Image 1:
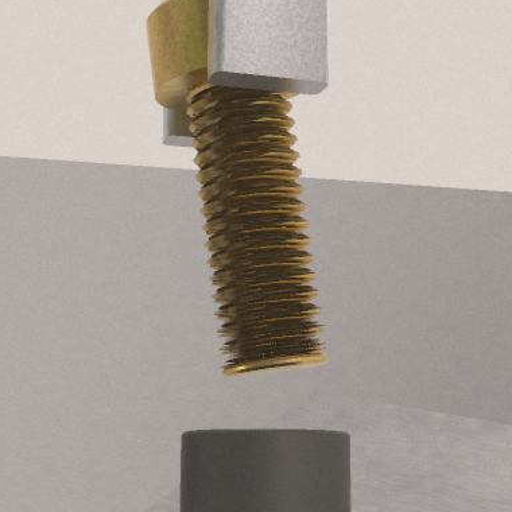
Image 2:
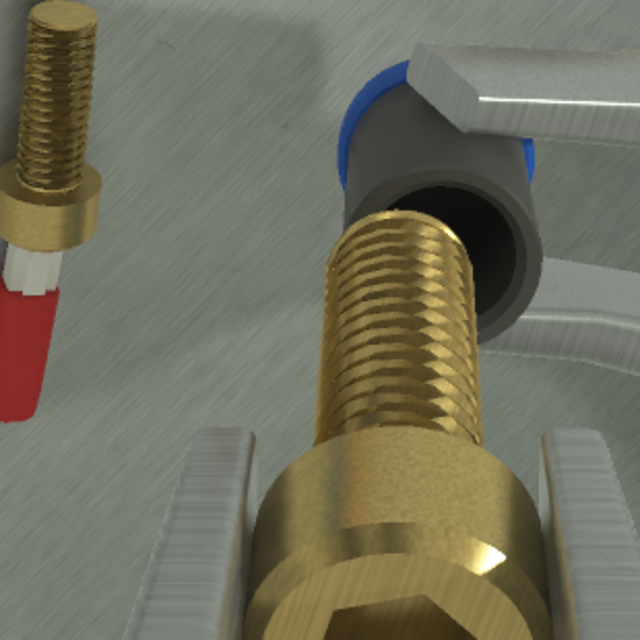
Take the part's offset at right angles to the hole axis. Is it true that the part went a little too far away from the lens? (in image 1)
Yes
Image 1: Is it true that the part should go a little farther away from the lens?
No
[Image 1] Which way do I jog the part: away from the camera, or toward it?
toward
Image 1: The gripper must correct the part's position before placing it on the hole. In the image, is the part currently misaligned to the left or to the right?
To the right
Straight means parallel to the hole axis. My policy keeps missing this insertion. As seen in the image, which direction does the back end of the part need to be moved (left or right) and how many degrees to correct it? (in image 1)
Right, 8.0 degrees
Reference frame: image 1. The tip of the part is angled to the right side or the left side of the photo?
It is angled to the right side.
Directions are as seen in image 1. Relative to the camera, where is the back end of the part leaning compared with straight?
Toward the camera
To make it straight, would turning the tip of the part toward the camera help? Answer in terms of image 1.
Yes
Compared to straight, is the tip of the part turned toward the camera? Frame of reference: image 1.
No
